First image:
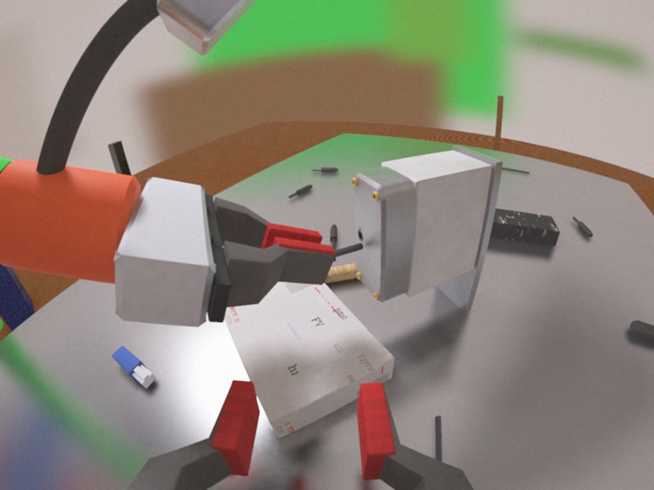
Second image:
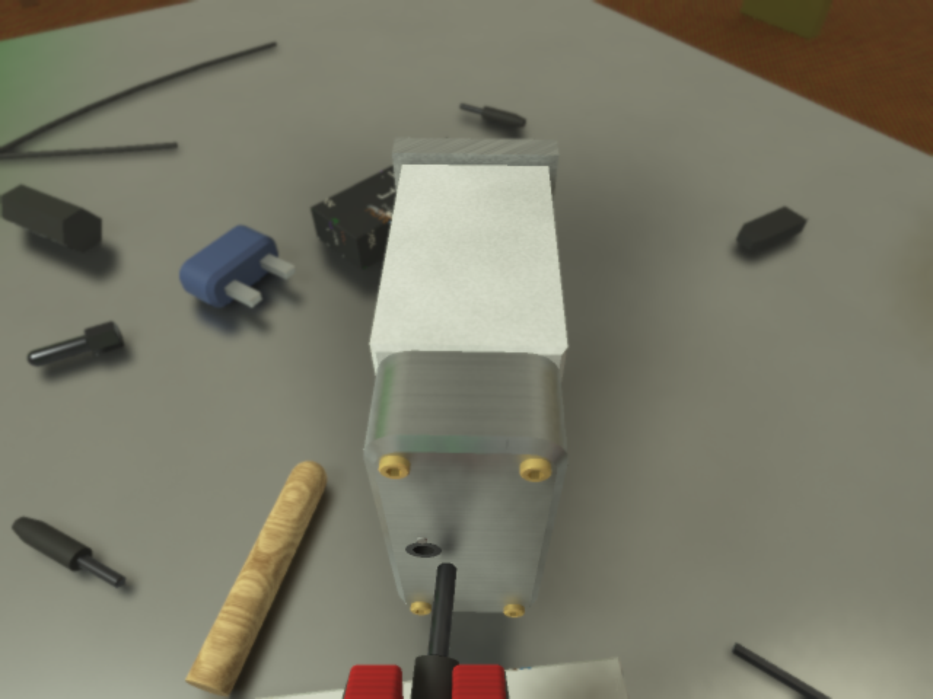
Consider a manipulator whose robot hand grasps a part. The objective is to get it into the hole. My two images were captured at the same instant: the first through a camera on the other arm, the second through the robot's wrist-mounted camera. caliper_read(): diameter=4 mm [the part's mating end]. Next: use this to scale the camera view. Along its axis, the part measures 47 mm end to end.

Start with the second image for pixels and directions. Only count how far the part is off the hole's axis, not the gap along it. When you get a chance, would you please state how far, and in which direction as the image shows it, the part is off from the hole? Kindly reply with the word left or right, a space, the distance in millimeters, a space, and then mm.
right 5.0 mm
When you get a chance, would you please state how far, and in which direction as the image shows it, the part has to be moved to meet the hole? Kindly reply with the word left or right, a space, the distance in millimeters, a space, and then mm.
left 5.0 mm
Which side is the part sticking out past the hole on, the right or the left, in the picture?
right
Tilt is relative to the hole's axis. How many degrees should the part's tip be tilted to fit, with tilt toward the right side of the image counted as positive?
-3°
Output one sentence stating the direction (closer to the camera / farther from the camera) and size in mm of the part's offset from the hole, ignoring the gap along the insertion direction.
The part is 3.7 mm farther from the camera.
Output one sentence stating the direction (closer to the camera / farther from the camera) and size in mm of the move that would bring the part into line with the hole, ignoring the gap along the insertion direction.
Move it 3.7 mm closer to the camera.
